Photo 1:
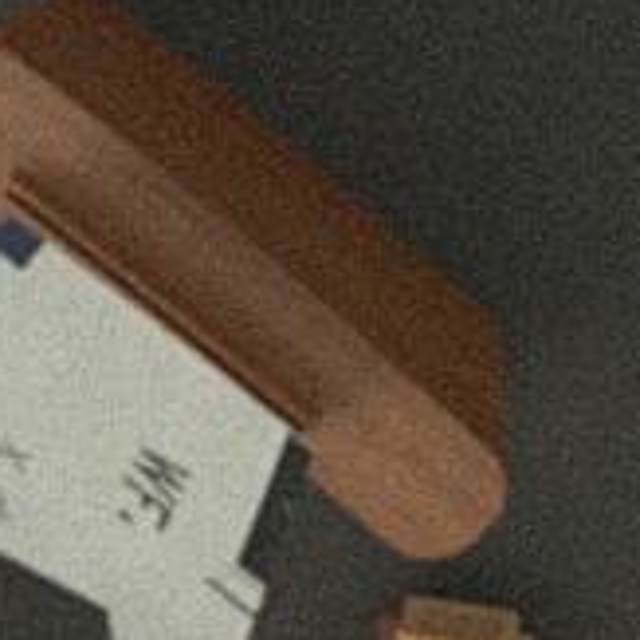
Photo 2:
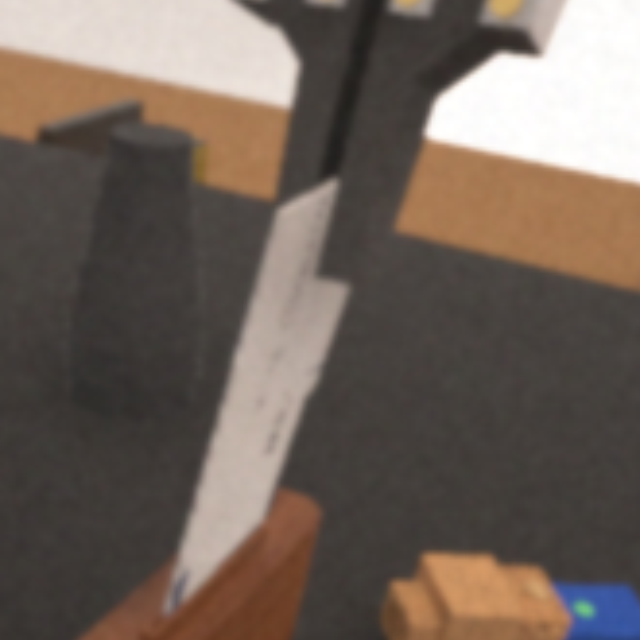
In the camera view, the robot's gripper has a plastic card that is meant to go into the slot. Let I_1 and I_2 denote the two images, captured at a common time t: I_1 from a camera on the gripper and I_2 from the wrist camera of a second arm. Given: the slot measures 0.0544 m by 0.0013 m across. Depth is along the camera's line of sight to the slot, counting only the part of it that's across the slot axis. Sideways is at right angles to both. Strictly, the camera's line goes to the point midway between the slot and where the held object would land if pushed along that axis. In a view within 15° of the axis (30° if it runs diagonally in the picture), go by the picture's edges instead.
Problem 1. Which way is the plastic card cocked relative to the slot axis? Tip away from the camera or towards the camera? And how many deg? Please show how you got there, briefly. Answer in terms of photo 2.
If it were straight, the plastic card would be seen about 56° from end-on
It's seen about 54° from end-on
Its rear end leans 56 - 54 = 2° towards the camera, so its tip points away from the camera
=> 2° away
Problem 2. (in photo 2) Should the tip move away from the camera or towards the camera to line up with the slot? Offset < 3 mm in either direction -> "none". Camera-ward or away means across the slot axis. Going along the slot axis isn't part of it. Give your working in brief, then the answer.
Photo 2: tip at (219, 561), slot at (209, 573)
Photo 1: tip at (164, 333), slot at (157, 311)
Let g be the gap along the axis, d the offset away from photo 2's camera, and s the offset to the right in photo 2
s ≈ 2.0 mm
In photo 2 it looks 3.2 mm out along the axis: 0.82 g + 0.57 d = 3.2
In photo 1 it looks 2.5 mm across the axis (right is positive): 0.97 d + 0.25 s = 2.5
Solving: g = 2.5 mm, d = 2.1 mm
=> none
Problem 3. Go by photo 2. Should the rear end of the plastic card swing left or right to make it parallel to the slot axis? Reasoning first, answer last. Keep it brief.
Tip at (219, 561)
50 mm back along its center line: (282, 366)
If it were straight, that would be at (255, 356)
The difference has a component of 28.5 px right
At about 4.98 px/mm, that's 28.5 / 4.98 = 5.7 mm
Its rear end leans asin(5.7 / 50) = 7° that way, so its tip points left
=> Left
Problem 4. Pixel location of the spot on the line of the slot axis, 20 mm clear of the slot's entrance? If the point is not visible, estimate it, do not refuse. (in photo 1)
(127, 360)
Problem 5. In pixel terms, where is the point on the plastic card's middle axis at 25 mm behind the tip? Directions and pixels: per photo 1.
(114, 416)
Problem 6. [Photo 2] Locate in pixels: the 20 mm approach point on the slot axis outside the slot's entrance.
(221, 499)
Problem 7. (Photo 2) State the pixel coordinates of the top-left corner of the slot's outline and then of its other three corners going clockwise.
(150, 626), (256, 525), (260, 527), (155, 628)
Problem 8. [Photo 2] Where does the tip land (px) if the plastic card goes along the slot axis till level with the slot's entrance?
(218, 570)
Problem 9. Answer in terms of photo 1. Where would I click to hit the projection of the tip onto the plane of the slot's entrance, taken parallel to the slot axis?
(167, 327)
